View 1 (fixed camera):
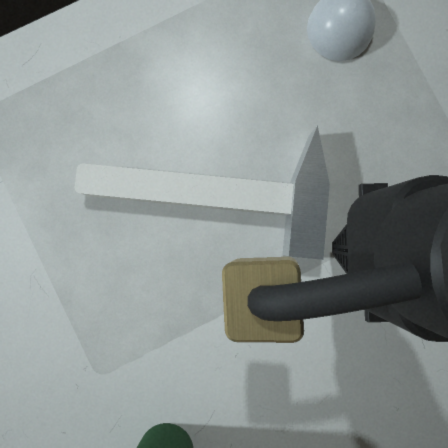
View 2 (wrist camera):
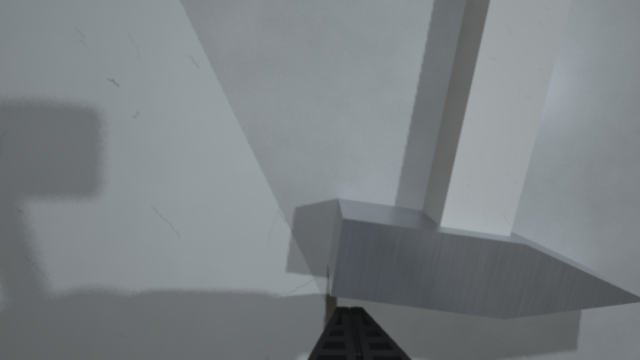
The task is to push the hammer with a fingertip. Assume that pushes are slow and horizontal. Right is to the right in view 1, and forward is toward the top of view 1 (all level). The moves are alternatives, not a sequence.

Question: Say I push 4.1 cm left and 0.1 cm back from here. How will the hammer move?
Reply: It slides, and turns clockwise by about 25° (seen from above).

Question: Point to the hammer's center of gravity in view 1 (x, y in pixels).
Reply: [294, 204]

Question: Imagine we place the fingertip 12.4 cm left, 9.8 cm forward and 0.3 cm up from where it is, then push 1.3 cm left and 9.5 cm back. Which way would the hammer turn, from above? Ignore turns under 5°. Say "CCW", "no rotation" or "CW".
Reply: CCW

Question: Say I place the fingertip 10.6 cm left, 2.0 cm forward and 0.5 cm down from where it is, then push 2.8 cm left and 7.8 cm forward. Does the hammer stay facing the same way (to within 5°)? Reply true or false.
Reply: false

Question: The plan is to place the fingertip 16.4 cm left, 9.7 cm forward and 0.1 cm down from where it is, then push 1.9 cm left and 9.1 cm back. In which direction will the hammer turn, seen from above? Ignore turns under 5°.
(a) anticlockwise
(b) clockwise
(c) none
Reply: a

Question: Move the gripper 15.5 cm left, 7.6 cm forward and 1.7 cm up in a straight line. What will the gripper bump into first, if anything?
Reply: The hammer

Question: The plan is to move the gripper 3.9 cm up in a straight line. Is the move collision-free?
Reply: Yes.

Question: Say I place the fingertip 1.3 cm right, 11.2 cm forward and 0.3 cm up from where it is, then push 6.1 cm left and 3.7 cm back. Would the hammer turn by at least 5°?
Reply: Yes.

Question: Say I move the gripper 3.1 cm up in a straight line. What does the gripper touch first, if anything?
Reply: Nothing

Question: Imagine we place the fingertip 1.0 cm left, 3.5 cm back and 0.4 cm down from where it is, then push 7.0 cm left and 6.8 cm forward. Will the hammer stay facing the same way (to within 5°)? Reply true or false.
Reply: false

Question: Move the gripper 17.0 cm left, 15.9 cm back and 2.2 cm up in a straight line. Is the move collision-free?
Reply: No.

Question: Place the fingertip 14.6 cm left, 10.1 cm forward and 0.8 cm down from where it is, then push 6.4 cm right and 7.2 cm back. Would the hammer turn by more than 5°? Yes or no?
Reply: Yes

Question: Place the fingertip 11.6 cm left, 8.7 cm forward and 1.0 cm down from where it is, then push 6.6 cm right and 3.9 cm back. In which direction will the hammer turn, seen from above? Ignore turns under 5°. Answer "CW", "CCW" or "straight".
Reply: CCW
